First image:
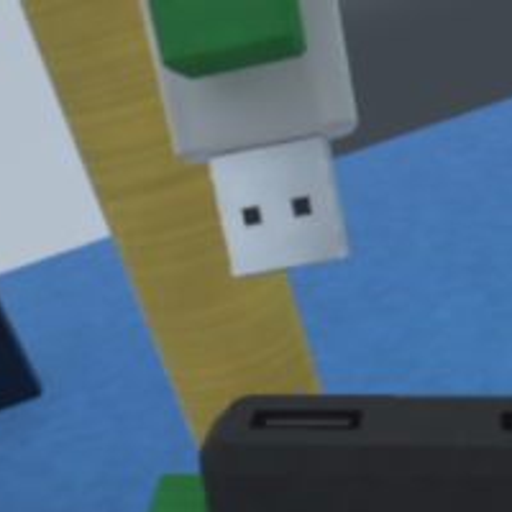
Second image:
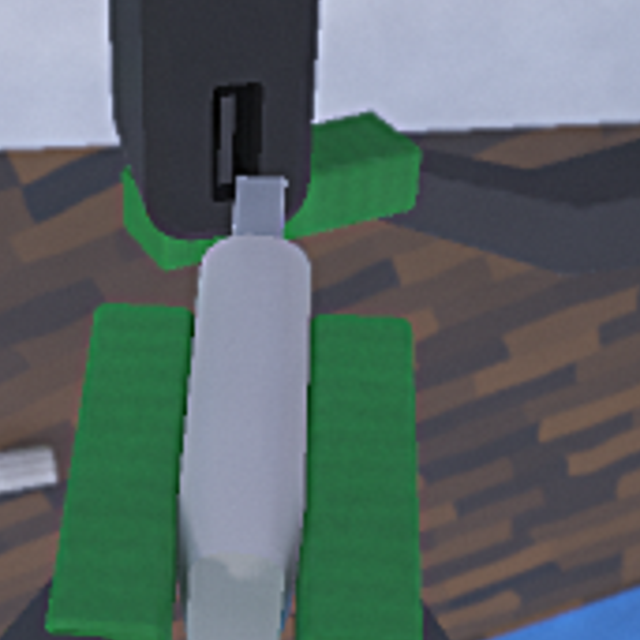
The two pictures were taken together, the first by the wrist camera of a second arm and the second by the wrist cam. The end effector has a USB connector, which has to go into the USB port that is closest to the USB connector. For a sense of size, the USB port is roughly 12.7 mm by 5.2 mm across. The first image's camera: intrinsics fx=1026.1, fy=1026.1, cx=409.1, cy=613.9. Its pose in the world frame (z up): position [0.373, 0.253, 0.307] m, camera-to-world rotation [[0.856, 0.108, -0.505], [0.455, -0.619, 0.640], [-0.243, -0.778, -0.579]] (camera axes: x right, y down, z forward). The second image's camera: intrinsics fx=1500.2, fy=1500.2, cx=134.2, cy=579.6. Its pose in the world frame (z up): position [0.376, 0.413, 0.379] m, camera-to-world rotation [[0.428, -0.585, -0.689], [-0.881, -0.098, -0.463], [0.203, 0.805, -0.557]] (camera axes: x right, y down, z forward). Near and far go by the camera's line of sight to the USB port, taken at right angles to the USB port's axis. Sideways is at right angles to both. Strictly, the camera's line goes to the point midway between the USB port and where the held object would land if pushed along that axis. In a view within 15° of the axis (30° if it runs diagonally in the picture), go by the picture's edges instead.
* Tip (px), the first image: (292, 268)
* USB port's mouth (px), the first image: (306, 419)
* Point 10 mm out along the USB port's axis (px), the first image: (299, 334)
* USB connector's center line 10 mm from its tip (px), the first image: (272, 167)
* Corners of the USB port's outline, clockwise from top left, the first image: (255, 409), (363, 410), (359, 429), (246, 428)
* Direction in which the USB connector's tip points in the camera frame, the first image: [0.17, 0.93, 0.33]
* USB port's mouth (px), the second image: (236, 143)
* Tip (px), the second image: (258, 228)
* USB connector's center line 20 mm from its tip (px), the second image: (248, 376)
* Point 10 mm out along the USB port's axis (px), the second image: (259, 189)
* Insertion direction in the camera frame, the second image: [-0.17, -0.66, 0.73]
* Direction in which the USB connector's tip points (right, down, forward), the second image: [0.09, -0.79, 0.61]
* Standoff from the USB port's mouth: 16.5 mm
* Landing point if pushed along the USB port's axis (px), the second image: (220, 149)
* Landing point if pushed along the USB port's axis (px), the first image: (304, 412)

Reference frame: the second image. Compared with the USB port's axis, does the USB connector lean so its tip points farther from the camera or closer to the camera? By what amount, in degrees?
2.5° closer

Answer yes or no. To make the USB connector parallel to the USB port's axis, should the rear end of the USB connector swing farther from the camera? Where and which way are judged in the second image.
No

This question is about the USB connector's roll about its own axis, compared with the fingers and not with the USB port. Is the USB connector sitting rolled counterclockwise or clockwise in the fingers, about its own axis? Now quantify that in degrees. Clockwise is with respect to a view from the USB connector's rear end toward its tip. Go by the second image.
0.0°

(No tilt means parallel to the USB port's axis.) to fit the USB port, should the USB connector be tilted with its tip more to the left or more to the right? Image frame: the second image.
left

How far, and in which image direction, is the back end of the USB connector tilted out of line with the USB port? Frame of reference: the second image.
18.1° to the left
